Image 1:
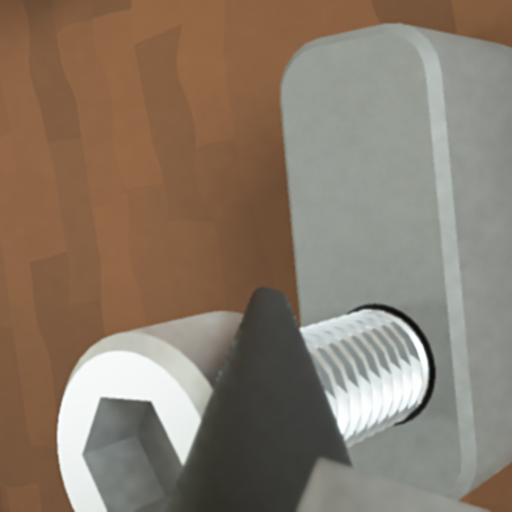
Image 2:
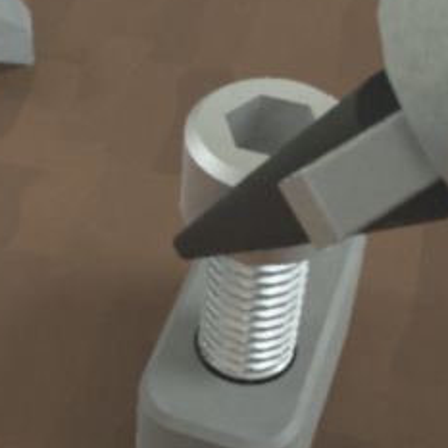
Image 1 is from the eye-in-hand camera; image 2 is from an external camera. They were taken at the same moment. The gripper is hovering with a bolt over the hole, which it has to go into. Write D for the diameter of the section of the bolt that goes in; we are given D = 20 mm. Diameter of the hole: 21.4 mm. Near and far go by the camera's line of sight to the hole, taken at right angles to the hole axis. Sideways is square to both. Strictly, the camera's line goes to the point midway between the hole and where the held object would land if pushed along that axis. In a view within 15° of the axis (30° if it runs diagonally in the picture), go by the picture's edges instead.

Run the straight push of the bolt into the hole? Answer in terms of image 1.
Yes. It's lined up and straight, so push it straight in.
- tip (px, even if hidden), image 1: (380, 364)
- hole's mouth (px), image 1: (380, 364)
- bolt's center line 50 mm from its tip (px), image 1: (186, 440)
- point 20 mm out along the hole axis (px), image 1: (315, 389)
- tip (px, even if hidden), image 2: (246, 344)
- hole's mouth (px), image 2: (245, 345)
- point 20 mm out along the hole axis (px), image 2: (253, 280)
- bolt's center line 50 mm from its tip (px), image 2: (268, 168)
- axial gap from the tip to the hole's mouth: 0.2 mm
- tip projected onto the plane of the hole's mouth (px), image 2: (245, 345)
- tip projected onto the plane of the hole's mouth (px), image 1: (380, 364)
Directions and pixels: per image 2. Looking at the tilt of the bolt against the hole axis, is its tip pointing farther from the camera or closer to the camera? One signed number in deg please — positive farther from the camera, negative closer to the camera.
0
